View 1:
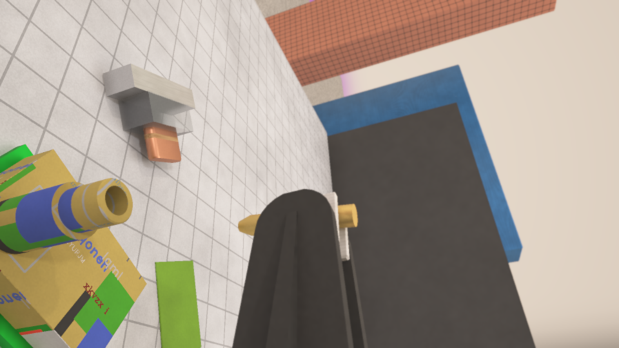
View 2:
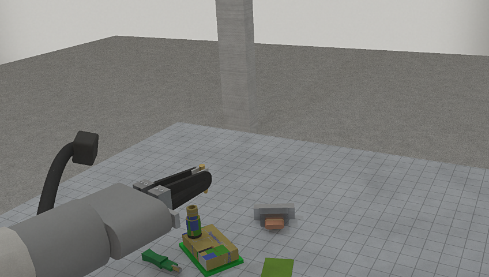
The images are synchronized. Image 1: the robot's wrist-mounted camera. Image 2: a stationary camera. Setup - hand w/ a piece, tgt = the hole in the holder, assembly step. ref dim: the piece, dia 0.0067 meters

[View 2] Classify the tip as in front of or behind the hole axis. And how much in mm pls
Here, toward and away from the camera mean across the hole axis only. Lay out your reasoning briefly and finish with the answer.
View 2: tip at [205, 192], hole at [191, 207]
View 1: tip at [240, 226], hole at [116, 200]
Let g be the gap along the axis, d the offset away from view 2's camera, and s the offset to the right in view 2
s ≈ 18.3 mm
In view 2 it looks 14.7 mm out along the axis: 0.88 g + 0.48 d - 0.01 s = 14.7
In view 1 it looks 17.9 mm across the axis (down is positive): -1.0 d - 0.01 s = 17.9
Solving: g = 26.8 mm, d = -18.1 mm
Answer: 18.1 mm in front
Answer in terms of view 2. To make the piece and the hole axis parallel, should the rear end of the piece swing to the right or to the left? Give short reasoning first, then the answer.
Tip at [205, 192]
30 mm back along its center line: [202, 171]
If it were straight, that would be at [203, 169]
The difference has a component of 1.3 px to the left
At about 0.87 px/mm, that's 1.3 / 0.87 = 1.5 mm
Its rear end leans asin(1.5 / 30) = 3° that way, so its tip points to the right
Answer: right
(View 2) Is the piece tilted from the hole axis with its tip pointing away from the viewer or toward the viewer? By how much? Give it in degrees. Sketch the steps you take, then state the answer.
If it were straight, the piece would be seen about 63° from end-on
It's seen about 57° from end-on
Its rear end leans 63 - 57 = 6° toward the viewer, so its tip points away from the viewer
Answer: 6° away
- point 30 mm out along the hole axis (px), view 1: [206, 177]
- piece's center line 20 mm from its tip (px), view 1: [298, 220]
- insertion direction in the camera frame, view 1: [-0.94, 0.22, 0.26]
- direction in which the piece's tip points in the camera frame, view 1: [-0.95, 0.12, 0.30]
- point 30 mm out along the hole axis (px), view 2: [189, 185]
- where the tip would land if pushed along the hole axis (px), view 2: [207, 212]
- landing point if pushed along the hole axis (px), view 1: [169, 241]
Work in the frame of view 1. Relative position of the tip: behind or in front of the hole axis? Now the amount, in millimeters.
19.9 mm behind
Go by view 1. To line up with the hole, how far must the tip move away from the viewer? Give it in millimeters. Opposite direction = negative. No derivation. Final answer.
-19.9
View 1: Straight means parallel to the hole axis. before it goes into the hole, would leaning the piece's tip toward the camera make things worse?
no
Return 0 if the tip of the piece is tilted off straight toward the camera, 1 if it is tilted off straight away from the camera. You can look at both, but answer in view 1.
1
